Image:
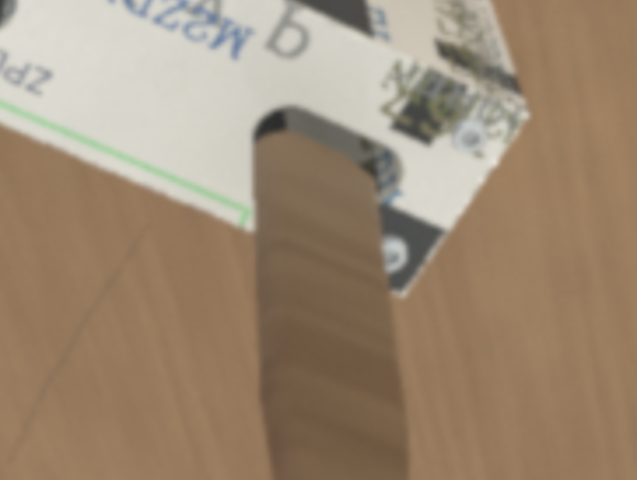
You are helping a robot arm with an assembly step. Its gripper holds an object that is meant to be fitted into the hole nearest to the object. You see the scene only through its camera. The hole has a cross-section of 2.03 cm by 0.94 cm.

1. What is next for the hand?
Swing the object's rear end 3 degrees to the near side, pivoting on its leading end. Shift the object 1.9 mm right. Then slide it straight in.

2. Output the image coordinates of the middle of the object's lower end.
(311, 152)

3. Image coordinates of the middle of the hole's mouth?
(328, 156)

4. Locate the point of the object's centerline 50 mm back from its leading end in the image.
(336, 430)

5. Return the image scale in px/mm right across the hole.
8.1

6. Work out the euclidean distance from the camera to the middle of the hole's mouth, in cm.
21.6 cm

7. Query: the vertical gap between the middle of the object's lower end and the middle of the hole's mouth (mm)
0.7 mm

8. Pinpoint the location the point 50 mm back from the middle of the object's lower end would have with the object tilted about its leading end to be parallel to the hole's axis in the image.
(343, 410)

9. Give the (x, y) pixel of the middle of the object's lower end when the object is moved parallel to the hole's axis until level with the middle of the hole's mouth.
(311, 149)

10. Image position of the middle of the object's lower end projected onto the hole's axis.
(328, 159)

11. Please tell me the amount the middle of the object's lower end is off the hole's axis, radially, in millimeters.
2.3 mm
